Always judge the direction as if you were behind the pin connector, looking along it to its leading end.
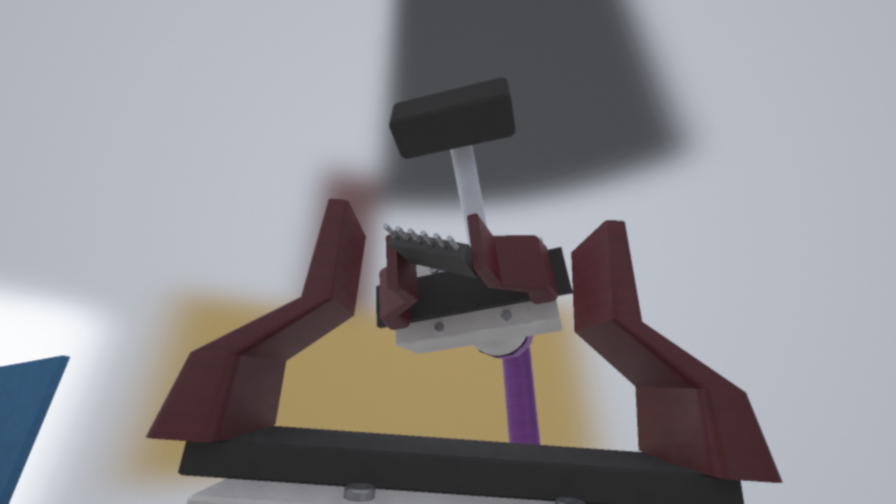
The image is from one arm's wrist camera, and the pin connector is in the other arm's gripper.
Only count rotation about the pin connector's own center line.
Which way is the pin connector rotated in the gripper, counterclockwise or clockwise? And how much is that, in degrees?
25° counterclockwise
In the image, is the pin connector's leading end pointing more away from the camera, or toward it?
toward
